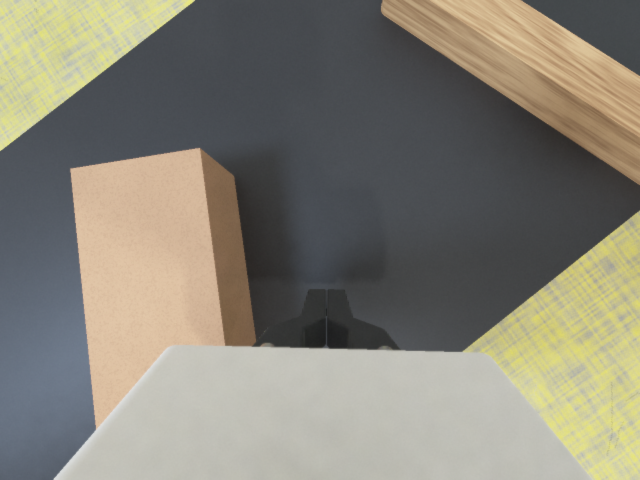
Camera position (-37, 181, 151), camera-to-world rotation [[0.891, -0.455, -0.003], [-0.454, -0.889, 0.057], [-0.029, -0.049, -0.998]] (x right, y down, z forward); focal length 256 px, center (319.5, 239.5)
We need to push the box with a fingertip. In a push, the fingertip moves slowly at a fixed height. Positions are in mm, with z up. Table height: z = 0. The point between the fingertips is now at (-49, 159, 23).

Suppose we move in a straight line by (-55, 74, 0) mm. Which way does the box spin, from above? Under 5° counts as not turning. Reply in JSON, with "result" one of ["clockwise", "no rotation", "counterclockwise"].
{"result": "counterclockwise"}

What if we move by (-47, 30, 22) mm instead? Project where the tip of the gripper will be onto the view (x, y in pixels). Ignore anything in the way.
(193, 298)

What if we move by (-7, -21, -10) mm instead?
(332, 340)
